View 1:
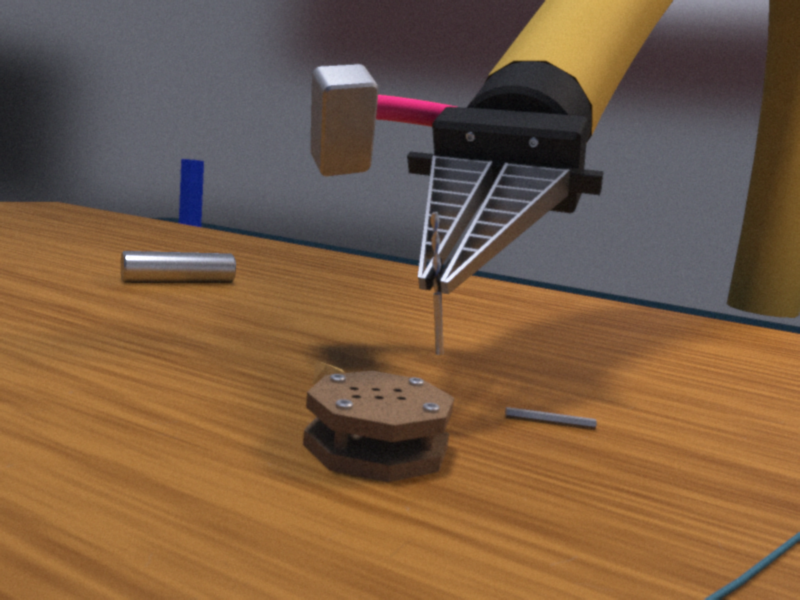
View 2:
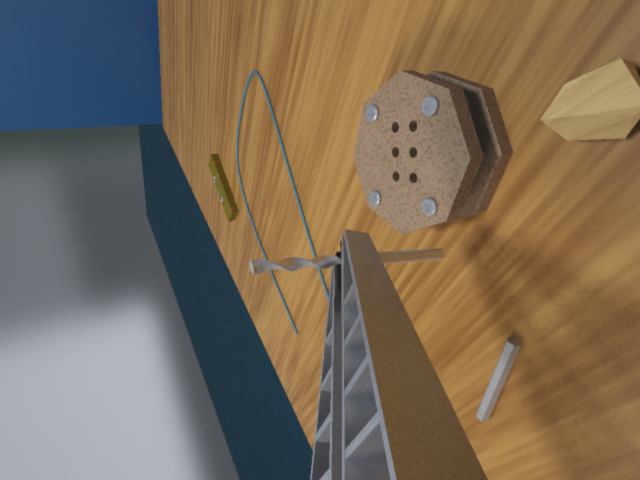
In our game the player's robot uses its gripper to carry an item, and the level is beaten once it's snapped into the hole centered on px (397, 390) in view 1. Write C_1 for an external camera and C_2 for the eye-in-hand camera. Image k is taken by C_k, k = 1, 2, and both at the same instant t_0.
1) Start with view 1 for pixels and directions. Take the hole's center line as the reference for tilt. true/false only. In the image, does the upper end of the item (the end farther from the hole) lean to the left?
true
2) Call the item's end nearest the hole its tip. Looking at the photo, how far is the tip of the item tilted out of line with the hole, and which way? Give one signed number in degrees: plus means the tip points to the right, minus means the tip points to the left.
9°
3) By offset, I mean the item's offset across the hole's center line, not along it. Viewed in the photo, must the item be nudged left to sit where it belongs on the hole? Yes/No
Yes
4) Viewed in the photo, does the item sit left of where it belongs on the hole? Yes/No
No
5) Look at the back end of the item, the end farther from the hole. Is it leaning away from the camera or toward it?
Toward it
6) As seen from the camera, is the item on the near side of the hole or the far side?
far
